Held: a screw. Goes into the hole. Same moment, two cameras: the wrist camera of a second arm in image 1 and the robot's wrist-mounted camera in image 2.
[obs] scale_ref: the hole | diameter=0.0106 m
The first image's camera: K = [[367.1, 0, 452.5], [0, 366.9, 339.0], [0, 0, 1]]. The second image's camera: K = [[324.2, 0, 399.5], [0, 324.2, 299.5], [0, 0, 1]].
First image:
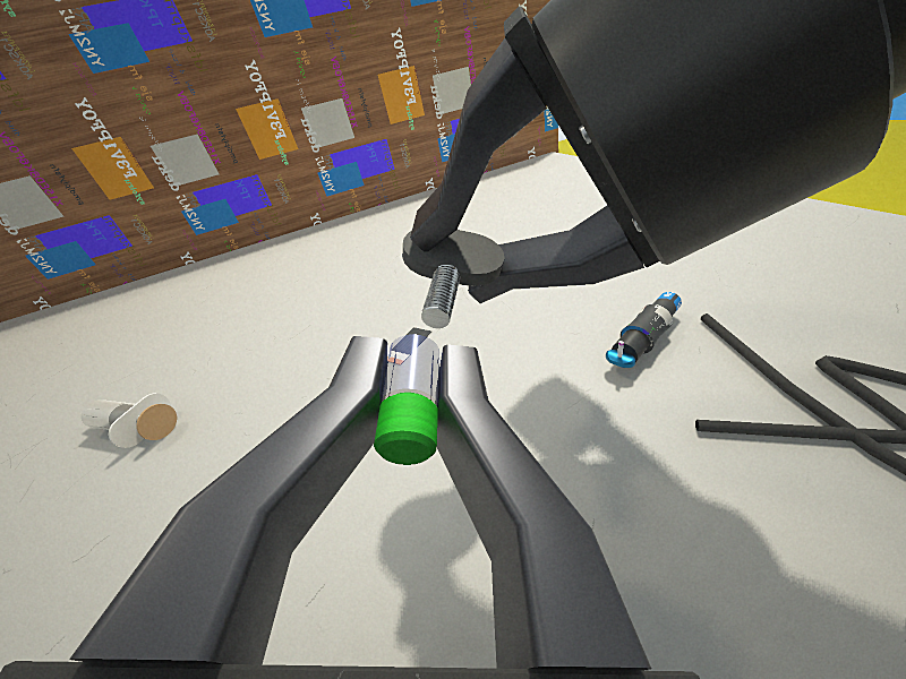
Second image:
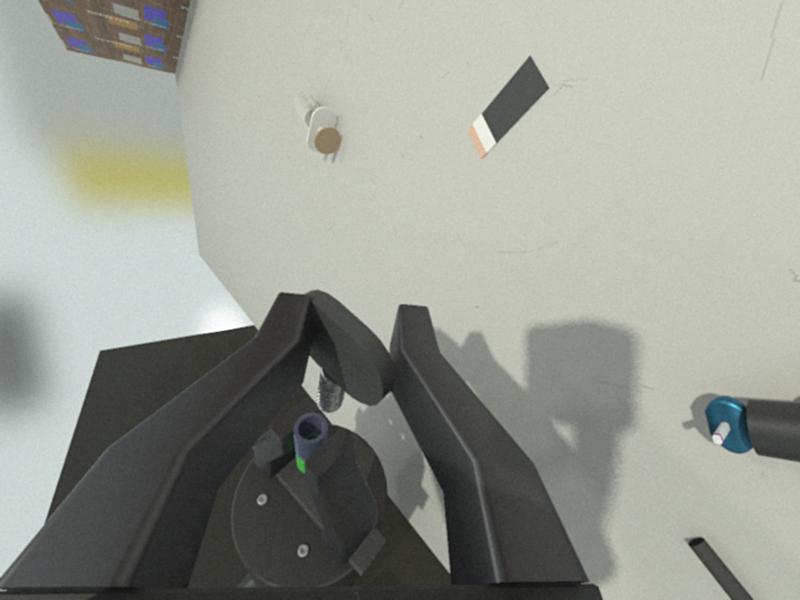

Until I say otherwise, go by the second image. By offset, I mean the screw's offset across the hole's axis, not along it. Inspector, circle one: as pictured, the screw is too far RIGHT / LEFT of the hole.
Right
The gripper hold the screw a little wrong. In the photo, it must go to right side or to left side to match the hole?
Left side
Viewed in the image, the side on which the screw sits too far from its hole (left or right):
Right
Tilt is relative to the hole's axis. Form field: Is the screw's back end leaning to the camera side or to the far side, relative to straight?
The back end leans 9° to the camera side.
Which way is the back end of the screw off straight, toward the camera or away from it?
Toward the camera, by 9°.
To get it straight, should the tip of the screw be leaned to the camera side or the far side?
Lean it 9° to the camera side.
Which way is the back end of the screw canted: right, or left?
It's canted right.
